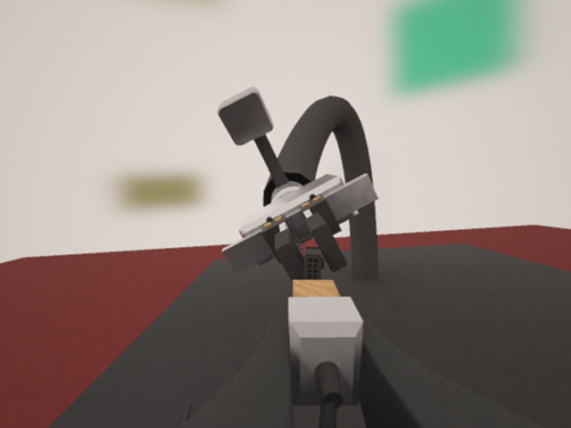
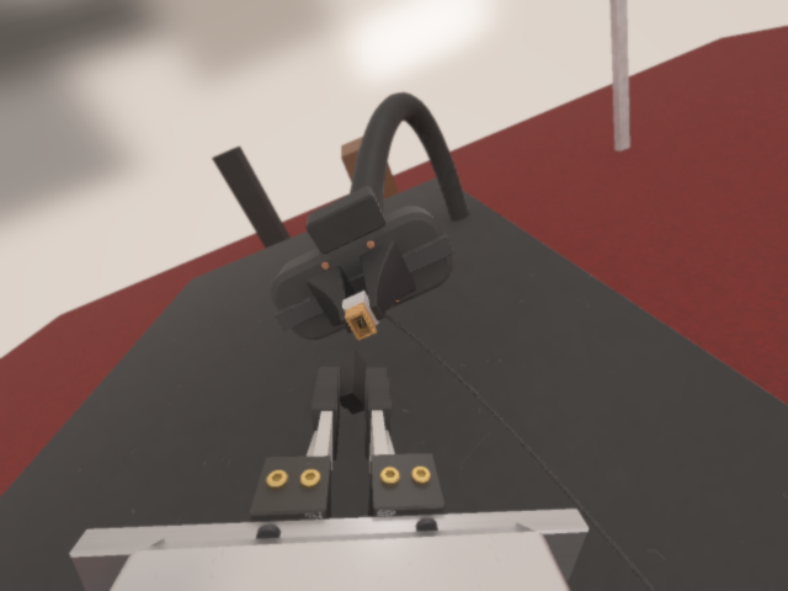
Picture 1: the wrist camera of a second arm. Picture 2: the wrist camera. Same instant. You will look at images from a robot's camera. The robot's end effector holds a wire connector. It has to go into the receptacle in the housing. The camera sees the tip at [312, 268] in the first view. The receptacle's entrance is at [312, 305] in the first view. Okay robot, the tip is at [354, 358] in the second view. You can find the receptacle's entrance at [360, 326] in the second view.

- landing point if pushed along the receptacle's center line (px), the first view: [324, 306]
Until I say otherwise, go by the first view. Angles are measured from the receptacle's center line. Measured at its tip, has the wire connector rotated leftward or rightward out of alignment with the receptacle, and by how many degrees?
Leftward, 3.9°
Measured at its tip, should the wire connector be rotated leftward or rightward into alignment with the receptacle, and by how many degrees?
Rightward, 3.9°
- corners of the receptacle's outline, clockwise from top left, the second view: [349, 320], [361, 314], [371, 332], [359, 337]
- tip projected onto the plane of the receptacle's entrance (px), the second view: [355, 329]
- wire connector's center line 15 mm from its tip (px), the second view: [353, 384]
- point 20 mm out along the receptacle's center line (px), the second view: [360, 345]
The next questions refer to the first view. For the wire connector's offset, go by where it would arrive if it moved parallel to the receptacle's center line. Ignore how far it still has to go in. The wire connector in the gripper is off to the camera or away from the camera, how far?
Away from the camera, 1.3 mm.
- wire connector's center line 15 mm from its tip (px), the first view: [313, 263]
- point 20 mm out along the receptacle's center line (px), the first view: [305, 275]
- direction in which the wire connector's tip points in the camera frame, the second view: [-0.05, -0.63, 0.78]
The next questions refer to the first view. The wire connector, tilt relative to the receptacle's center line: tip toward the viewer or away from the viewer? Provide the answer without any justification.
toward
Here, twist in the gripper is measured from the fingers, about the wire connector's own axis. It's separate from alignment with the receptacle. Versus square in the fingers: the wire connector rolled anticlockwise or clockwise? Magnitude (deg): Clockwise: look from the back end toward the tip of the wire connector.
29.7° anticlockwise
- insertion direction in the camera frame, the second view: [-0.08, -0.41, 0.91]
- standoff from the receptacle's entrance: 27.9 mm
